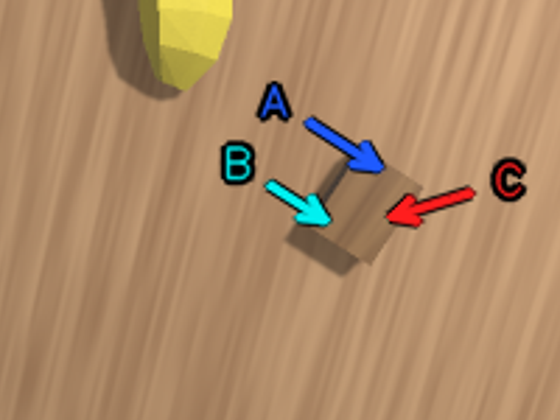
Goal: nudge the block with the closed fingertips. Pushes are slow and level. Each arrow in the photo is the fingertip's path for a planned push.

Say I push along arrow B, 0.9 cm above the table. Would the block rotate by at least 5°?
Yes
